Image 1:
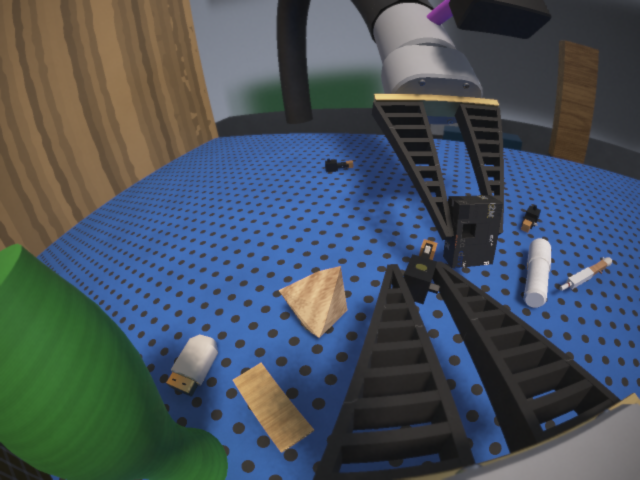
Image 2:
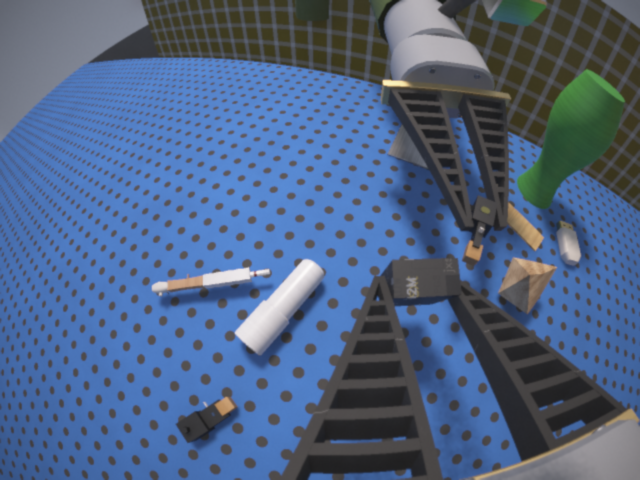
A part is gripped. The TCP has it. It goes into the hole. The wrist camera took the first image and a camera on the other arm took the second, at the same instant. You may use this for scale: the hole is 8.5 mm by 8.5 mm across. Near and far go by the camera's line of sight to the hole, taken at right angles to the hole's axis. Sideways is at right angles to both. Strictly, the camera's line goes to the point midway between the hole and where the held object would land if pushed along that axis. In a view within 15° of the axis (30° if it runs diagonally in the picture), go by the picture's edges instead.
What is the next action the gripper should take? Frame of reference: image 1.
Tilt the part's back end 24° toward the top of the picture and 15° further from the camera, pivoting on its leading end. Roll it 8° anticlockwise, as seen from its back end. Move the part 22.9 mm toward the top of the picture and 13.2 mm further from the camera. Then push it straight in.
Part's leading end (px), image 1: x=429, y=246
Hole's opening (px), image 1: x=469, y=231
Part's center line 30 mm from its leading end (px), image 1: x=417, y=279
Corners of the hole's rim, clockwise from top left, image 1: x=463, y=224, x=476, y=223, x=474, y=237, x=461, y=238
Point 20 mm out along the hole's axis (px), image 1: x=484, y=246
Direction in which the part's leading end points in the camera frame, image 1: [0.48, -0.49, 0.73]
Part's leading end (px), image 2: x=470, y=261
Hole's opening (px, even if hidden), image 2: x=429, y=266
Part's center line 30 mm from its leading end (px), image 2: x=481, y=216
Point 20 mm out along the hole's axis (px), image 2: x=425, y=227
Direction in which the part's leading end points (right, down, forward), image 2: [-0.47, 0.81, -0.35]
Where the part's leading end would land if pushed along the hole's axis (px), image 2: x=470, y=267
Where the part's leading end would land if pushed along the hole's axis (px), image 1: x=427, y=243
